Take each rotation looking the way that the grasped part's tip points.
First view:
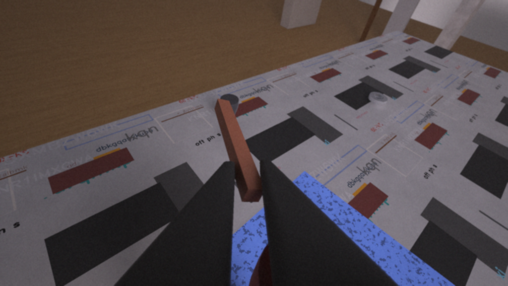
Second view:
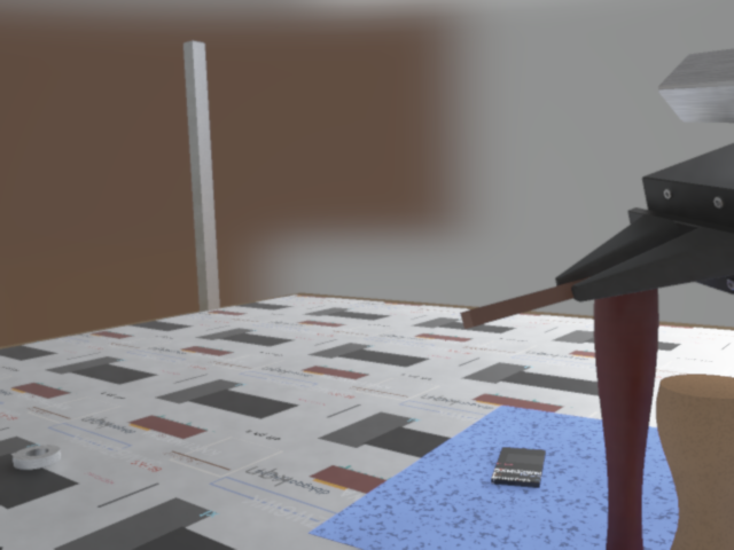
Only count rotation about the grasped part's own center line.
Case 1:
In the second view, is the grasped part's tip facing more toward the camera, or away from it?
Toward

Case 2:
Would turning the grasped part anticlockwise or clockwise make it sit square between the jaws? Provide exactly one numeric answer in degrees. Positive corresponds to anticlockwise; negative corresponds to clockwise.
+22

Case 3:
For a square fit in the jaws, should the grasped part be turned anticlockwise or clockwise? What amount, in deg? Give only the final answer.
Anticlockwise, 22°
